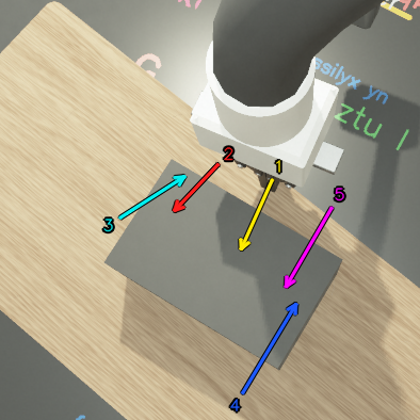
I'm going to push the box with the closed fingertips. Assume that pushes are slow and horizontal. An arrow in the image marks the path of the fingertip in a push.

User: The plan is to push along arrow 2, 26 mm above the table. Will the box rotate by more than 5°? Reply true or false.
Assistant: true
